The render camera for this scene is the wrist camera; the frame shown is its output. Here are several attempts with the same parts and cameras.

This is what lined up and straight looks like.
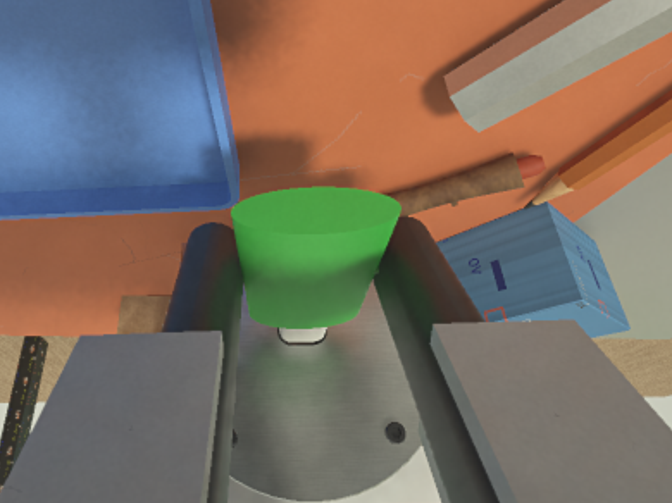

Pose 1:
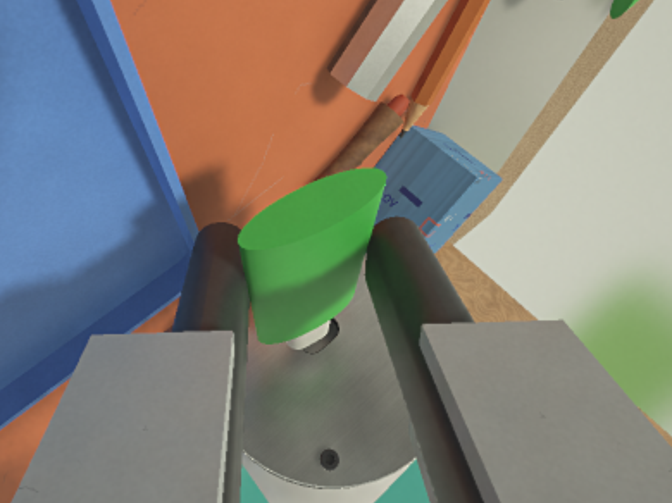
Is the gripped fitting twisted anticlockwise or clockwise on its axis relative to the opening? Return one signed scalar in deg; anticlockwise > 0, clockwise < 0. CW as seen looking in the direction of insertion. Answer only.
-11
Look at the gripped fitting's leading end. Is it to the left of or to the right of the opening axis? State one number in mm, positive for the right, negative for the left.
-4
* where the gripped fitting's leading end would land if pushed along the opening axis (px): [304, 342]

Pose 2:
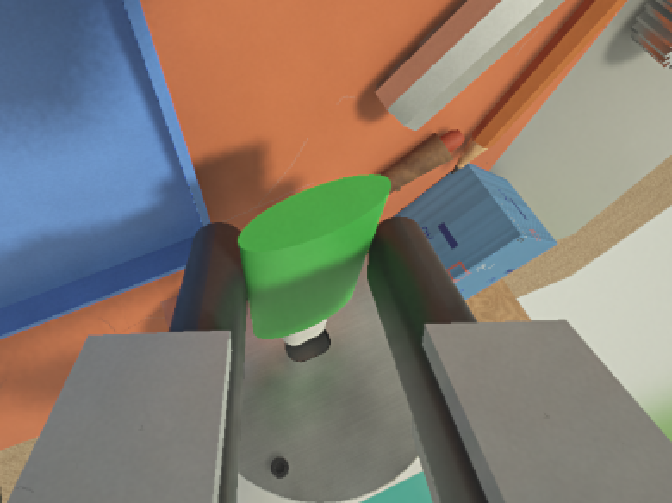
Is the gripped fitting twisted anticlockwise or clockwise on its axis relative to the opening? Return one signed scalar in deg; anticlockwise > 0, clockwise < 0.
+3
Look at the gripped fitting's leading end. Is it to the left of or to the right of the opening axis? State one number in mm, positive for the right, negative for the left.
-3
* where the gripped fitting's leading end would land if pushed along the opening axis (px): [300, 339]

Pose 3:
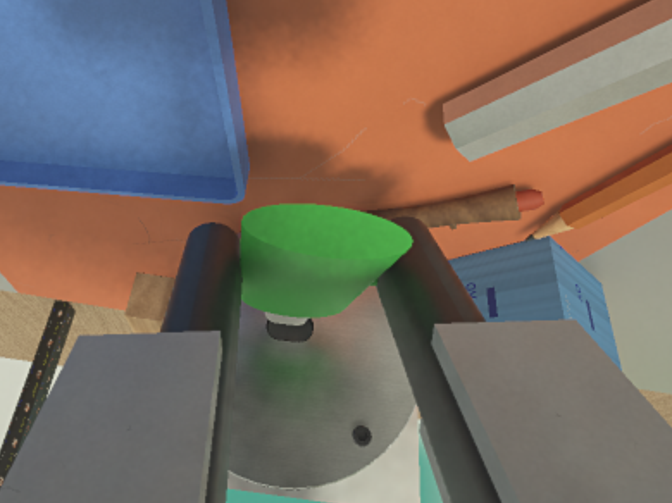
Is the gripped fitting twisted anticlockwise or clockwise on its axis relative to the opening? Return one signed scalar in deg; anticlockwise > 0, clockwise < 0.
+1
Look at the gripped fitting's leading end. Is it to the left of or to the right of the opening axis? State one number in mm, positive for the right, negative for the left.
-1
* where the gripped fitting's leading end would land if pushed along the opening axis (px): [286, 318]

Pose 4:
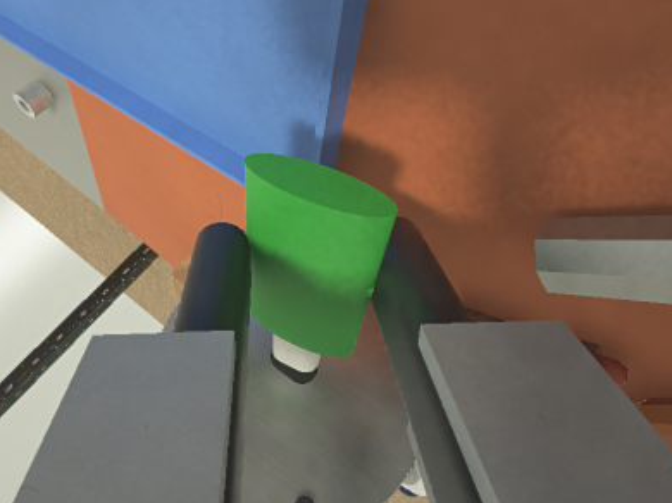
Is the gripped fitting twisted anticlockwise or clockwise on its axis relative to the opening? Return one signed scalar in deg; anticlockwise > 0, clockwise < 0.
+9
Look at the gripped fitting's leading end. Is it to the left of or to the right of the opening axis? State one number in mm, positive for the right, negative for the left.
0
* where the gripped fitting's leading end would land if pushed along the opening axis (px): [294, 361]

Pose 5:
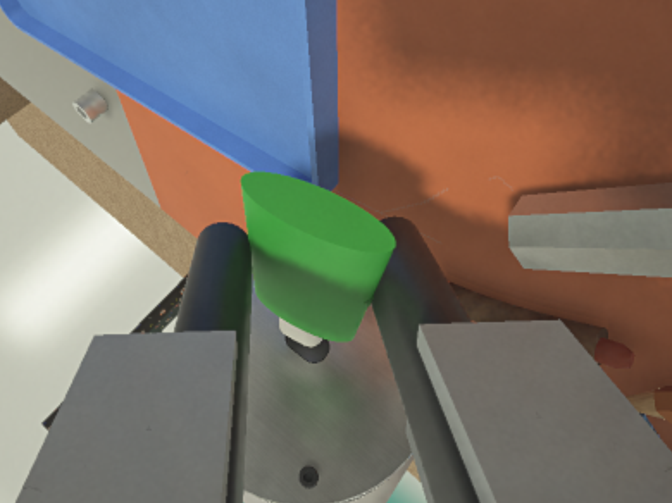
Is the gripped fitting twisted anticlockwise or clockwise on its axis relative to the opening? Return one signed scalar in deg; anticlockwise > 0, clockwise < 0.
+11
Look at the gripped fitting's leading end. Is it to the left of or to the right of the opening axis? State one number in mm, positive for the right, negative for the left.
-1
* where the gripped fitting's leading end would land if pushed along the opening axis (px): [303, 339]

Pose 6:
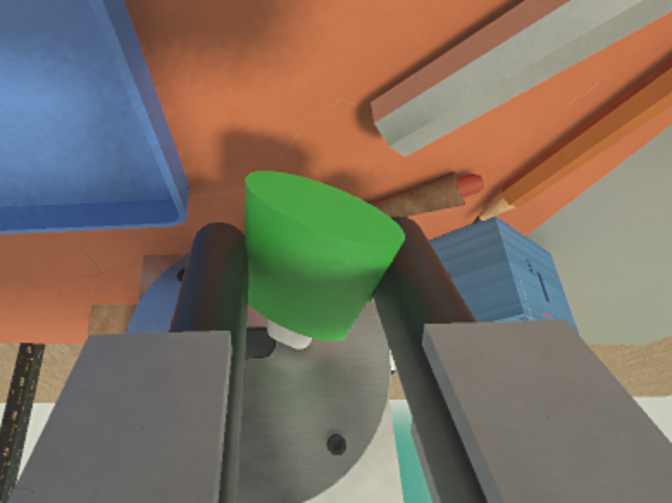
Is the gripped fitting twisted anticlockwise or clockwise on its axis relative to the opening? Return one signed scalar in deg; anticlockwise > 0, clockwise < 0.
-25
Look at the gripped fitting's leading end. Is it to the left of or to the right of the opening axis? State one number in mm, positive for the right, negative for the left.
+13
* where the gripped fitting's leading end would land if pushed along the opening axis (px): [289, 337]
